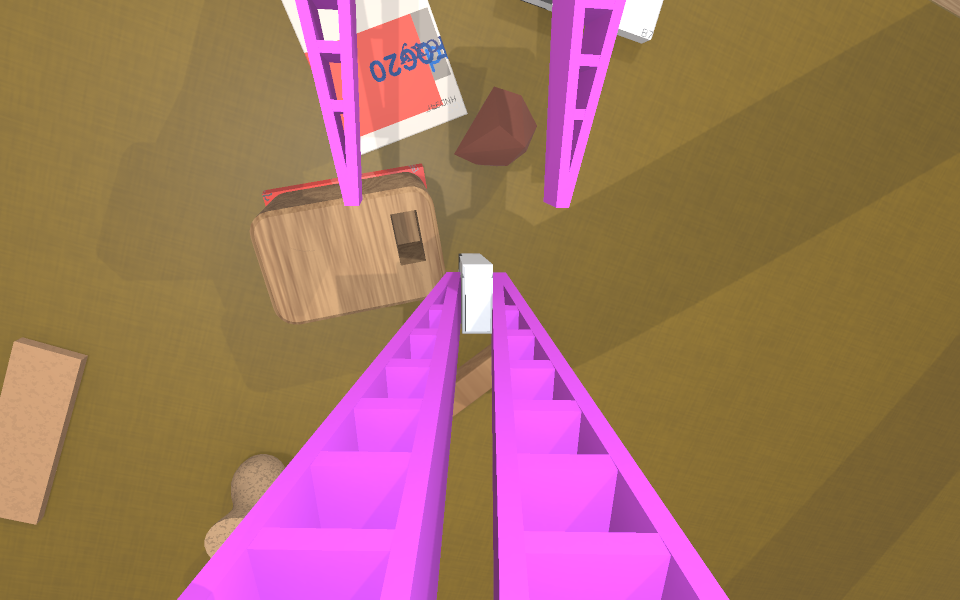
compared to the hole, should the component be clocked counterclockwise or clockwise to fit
counterclockwise

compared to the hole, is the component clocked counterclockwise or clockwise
clockwise

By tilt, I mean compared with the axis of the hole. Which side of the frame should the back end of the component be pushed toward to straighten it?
Right

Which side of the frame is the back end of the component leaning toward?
Left

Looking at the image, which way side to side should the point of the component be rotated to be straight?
Left

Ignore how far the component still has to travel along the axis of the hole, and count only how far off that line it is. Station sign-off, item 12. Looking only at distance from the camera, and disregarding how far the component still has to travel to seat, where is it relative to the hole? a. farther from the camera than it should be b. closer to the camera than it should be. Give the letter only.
a

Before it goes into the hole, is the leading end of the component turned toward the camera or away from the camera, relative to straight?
away

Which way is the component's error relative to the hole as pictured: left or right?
Right

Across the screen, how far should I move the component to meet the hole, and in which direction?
15.9 mm to the left
